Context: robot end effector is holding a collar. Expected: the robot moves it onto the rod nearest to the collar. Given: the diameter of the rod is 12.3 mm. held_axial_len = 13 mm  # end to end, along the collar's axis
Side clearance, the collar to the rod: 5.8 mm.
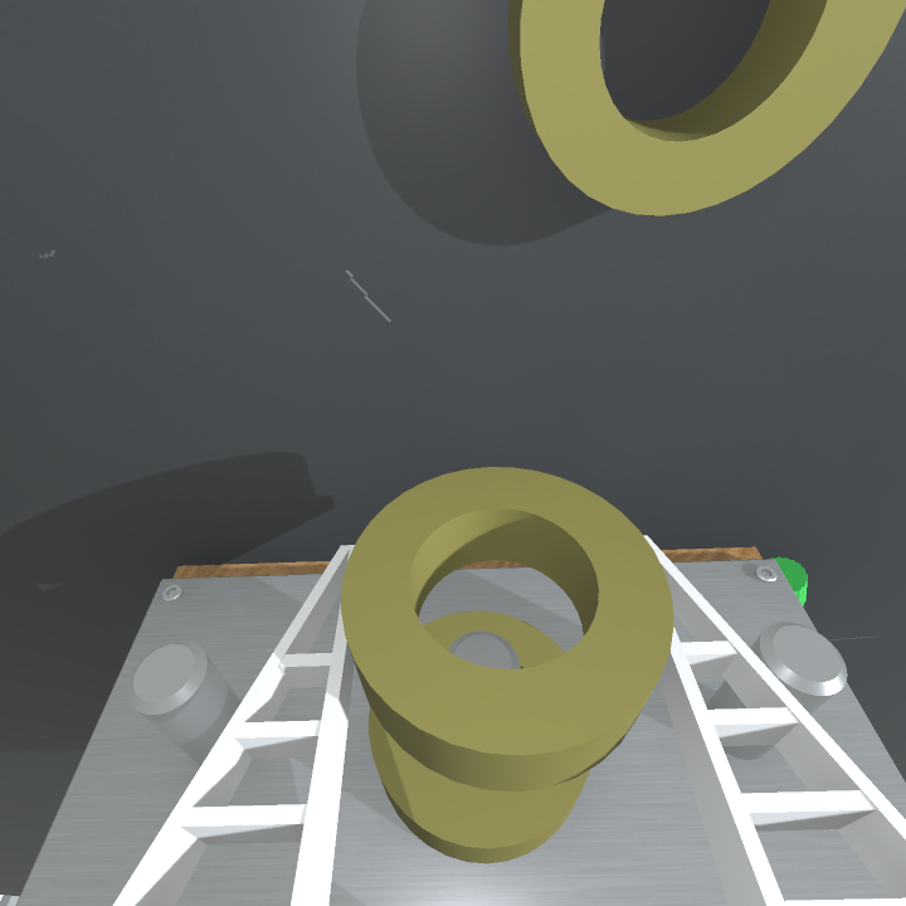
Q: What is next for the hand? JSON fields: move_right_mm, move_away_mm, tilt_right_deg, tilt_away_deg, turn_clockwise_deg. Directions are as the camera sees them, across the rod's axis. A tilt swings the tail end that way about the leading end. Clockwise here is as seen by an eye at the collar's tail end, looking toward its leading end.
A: {"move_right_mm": -2.3, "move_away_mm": -0.3, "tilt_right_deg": 0, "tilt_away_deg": 0, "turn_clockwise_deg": 0}
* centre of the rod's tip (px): (482, 662)
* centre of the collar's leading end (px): (499, 628)
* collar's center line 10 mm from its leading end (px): (501, 589)
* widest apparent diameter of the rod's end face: 59 px
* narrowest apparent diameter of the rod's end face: 56 px
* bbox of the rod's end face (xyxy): [452, 635, 511, 691]
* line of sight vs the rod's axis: 25.4 deg
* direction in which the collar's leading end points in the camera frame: [0.04, 0.73, 0.68]
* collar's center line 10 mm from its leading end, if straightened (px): (502, 590)
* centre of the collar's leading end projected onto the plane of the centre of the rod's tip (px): (496, 661)
